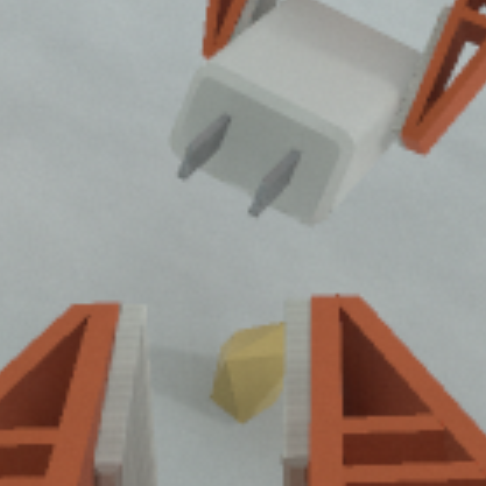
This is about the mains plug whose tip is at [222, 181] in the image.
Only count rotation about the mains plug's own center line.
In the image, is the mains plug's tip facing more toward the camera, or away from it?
toward

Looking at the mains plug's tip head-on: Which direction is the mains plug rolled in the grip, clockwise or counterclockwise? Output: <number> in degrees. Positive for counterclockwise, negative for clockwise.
-5

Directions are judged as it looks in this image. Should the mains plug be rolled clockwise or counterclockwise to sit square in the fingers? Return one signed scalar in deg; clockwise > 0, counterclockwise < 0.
-5
